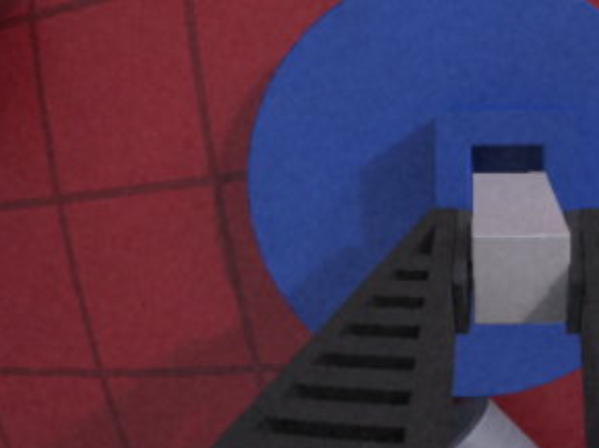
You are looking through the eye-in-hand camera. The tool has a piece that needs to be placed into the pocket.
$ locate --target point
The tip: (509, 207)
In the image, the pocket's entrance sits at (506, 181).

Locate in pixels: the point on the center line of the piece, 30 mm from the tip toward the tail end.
(517, 259)
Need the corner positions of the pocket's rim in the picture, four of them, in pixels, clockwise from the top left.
(470, 145), (542, 145), (542, 216), (470, 216)
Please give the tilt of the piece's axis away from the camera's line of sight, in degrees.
16 deg
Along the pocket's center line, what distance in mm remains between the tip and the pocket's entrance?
Hard to tell from nearly end-on: about 0 to 16 mm. A side view would settle it.
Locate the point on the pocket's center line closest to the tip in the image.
(505, 191)
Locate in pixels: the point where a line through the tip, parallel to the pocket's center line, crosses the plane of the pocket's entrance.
(509, 196)
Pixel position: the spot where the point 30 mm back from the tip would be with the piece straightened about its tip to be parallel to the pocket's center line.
(506, 244)
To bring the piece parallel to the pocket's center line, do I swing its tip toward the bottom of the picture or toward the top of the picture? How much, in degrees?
down, 5 deg
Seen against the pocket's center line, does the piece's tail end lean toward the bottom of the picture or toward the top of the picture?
down
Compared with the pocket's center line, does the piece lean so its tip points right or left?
left
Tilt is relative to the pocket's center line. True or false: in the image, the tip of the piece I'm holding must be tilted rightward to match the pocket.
True
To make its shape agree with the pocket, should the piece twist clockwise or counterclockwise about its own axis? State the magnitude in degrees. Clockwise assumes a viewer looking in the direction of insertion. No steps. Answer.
0 deg
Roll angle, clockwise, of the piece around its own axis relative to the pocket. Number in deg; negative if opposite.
0
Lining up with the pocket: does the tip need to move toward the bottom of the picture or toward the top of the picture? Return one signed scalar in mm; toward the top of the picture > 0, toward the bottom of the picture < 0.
3.2
